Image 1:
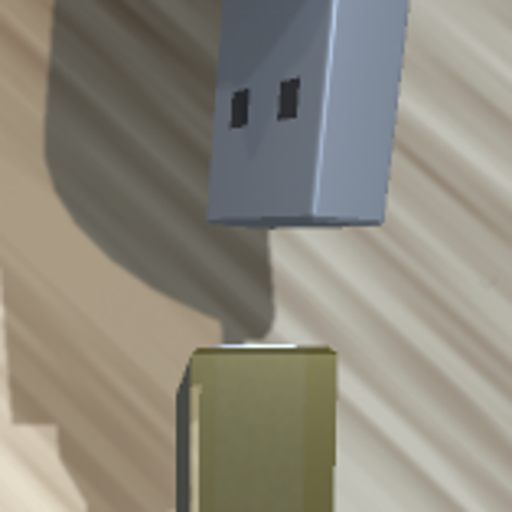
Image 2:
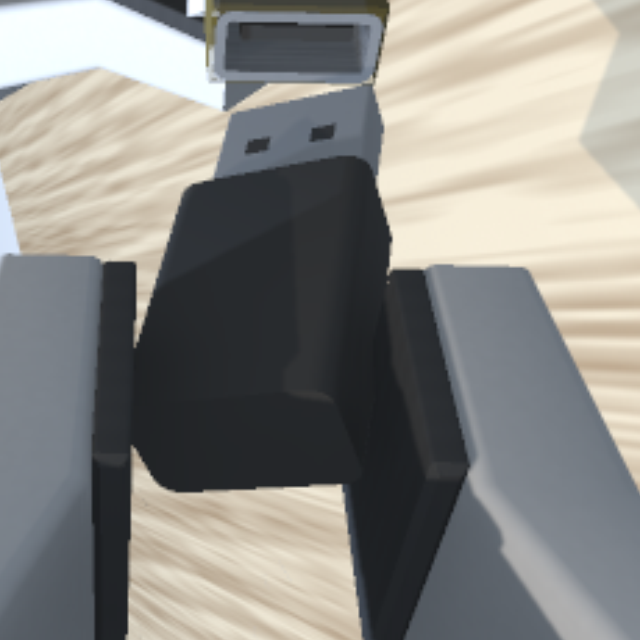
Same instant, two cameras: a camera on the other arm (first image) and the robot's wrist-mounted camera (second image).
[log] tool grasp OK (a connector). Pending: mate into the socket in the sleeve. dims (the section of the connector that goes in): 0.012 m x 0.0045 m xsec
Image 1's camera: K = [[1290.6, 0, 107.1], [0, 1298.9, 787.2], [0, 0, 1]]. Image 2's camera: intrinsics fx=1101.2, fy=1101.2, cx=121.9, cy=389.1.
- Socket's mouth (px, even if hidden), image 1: (249, 367)
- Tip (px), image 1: (289, 225)
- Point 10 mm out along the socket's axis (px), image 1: (252, 174)
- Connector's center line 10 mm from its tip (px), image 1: (309, 15)
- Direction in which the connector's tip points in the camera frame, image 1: [-0.05, 0.93, 0.36]
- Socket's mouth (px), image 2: (296, 48)
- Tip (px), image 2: (306, 119)
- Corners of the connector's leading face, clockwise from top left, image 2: (230, 111), (372, 81), (385, 127), (246, 154)
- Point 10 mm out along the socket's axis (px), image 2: (306, 113)
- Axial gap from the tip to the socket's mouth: 7.5 mm
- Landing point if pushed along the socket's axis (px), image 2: (299, 70)
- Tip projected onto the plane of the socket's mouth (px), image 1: (286, 369)

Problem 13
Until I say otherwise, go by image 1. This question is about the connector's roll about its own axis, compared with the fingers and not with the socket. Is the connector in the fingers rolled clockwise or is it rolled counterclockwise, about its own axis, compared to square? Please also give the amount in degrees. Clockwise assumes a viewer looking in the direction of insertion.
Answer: Counterclockwise, 23 degrees

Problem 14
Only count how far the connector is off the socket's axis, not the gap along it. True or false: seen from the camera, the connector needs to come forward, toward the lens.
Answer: True

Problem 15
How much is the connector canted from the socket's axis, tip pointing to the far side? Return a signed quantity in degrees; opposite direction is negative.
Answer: 11

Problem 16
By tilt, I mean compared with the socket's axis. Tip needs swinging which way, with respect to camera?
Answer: Toward the camera.

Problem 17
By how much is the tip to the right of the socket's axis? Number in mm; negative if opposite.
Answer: 2.1

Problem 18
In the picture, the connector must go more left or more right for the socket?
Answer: More left

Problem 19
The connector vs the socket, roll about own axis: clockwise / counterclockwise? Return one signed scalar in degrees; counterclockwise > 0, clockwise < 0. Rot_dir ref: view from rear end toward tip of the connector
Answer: 23

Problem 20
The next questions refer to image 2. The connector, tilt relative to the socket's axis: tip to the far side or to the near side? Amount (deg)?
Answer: 0 degrees
